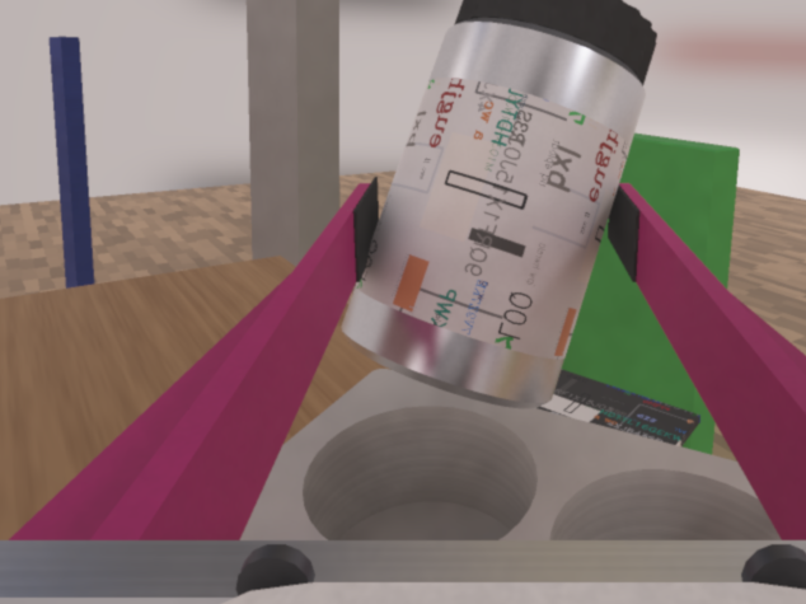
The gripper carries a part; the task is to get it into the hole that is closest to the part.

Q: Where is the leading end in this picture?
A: (443, 368)
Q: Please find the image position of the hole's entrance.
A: (421, 472)
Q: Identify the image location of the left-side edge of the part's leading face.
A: (347, 336)
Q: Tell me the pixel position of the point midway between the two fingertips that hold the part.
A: (493, 207)
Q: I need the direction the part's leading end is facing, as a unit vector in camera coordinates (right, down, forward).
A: [-0.32, 0.94, -0.13]
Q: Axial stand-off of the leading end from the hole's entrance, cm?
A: 2.17 cm
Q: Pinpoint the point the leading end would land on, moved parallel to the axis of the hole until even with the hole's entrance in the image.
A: (445, 451)
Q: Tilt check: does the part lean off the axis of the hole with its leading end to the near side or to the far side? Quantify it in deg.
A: 19° to the near side
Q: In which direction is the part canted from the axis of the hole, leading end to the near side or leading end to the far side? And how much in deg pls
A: 19° to the near side
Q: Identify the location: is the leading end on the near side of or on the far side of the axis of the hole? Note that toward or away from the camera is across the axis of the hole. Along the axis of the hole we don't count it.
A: Far side
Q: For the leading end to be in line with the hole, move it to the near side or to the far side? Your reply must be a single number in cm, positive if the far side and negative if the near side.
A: -0.72
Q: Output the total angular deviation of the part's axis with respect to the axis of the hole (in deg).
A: 27
